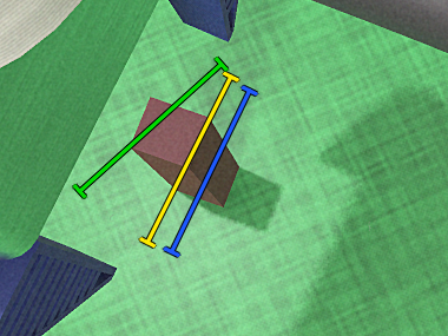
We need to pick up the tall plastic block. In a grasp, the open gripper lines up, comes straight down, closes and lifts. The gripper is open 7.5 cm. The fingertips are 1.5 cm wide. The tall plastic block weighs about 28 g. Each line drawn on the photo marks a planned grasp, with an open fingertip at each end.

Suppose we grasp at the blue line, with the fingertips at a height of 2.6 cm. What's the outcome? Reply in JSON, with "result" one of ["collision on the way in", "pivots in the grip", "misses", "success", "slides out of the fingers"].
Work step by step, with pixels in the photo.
Open fingertips: [171, 251] and [249, 90]
Way in: clear.
The fingers overlap it by 4.5 cm from their tips.
Width at the pads: 2.0 cm
Once gripped, the pads press on it head-on.
Weight: about 28 g
Center of mass: [191, 158], 0.8 cm horizontally from the middle of where it's gripped
The pads can hold that.
Answer: {"result": "success"}
